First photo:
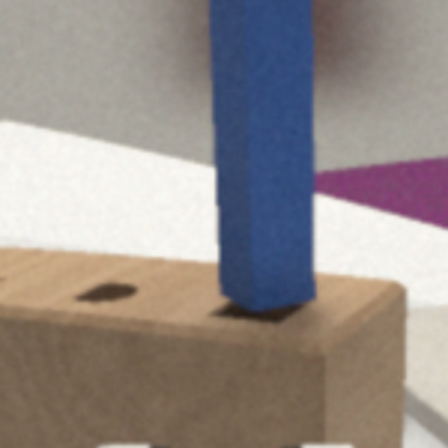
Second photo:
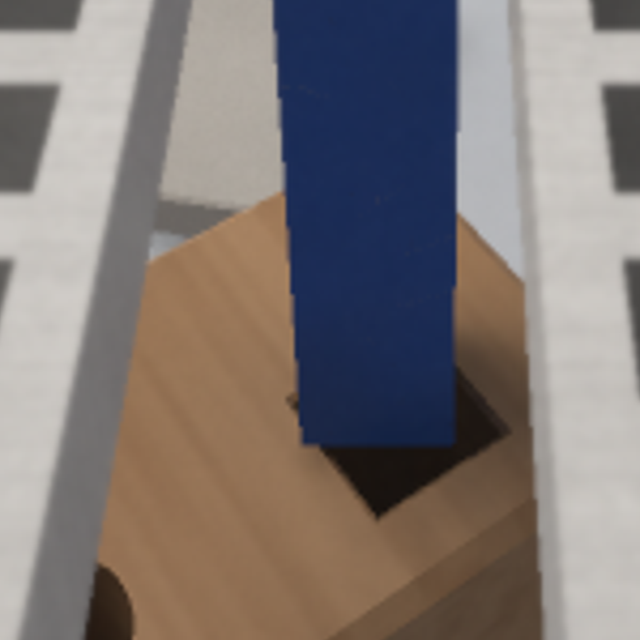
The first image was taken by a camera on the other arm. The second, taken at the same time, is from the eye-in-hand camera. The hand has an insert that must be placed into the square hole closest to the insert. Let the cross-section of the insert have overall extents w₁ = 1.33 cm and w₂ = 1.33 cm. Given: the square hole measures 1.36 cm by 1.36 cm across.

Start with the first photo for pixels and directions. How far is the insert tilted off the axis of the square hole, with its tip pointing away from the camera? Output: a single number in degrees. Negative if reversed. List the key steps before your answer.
If it were straight, the insert would be seen about 74° from end-on
It's seen about 74° from end-on
Its upper end leans 74 - 74 = 0°
Answer: 0
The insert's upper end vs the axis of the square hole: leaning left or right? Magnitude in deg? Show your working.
Tip at (267, 297)
50 mm back along its center line: (260, 30)
If it were straight, that would be at (260, 30)
The difference has a component of 0.0 px right
At about 5.69 px/mm, that's 0.0 / 5.69 = 0.0 mm
Its upper end leans asin(0.0 / 50) = 0° that way
Answer: 0°
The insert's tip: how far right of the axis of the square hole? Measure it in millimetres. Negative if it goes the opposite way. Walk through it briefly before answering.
Tip at (267, 297), square hole at (258, 308)
Gap along the axis ≈ 1.4 mm
Pushed straight in, it lands at (267, 303)
Its miss has a component of 8.3 px right
Scale that way ≈ 5.35 px/mm
Offset = 8.3 / 5.35 = 1.6 mm
Answer: 1.6
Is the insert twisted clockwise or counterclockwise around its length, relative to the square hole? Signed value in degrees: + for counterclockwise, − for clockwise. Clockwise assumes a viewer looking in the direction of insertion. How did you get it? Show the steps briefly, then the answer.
Across its tip, its midline runs from (235, 302) to (297, 291)
Matched to the square hole, that would run from (251, 306) to (281, 287)
So it's rolled about 36° clockwise
Answer: -36
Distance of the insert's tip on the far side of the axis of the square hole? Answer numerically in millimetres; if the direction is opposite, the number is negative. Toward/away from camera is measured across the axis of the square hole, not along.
2.8
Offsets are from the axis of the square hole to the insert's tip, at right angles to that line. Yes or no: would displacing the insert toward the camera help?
Yes
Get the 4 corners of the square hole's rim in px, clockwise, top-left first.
(209, 315), (242, 295), (306, 302), (277, 322)
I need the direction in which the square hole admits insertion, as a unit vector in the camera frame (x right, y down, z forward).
[0.02, 0.89, 0.46]
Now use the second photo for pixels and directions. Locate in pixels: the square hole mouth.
(397, 415)
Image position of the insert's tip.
(379, 379)
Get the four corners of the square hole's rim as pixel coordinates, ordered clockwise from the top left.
(293, 400), (415, 326), (502, 430), (377, 514)
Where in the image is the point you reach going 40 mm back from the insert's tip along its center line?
(371, 55)
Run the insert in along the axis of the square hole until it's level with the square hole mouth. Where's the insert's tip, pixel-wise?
(379, 388)
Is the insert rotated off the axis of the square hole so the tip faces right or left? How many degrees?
0°
